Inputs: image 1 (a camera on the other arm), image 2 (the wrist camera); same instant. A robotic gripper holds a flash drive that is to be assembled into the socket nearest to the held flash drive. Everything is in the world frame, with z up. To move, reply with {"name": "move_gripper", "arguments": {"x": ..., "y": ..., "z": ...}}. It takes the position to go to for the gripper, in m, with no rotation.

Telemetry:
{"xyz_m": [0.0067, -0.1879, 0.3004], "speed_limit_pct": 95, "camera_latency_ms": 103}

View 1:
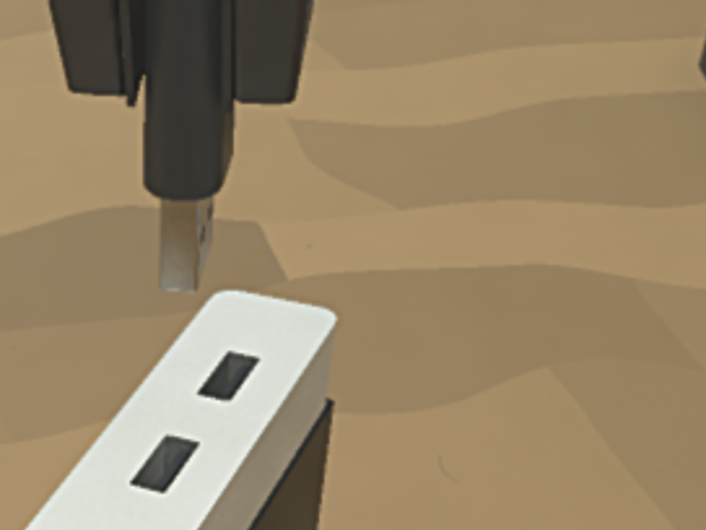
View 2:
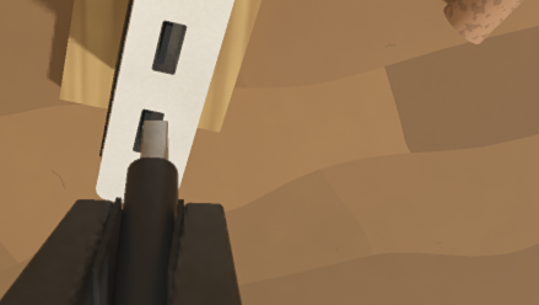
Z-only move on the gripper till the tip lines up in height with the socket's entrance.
{"name": "move_gripper", "arguments": {"x": 0.0067, "y": -0.1879, "z": 0.2744}}
